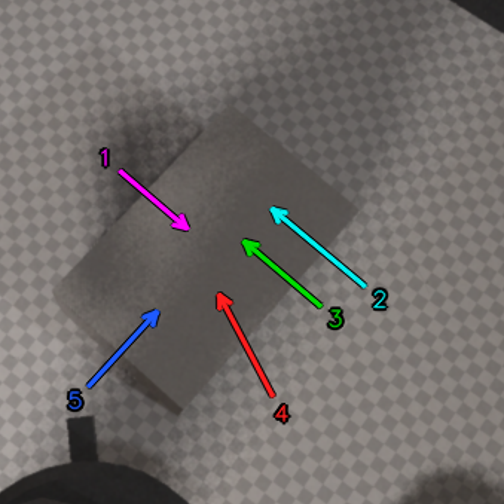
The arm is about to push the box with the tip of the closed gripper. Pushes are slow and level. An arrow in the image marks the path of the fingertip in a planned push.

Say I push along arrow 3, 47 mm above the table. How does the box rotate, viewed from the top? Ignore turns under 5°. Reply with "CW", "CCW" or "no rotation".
CCW
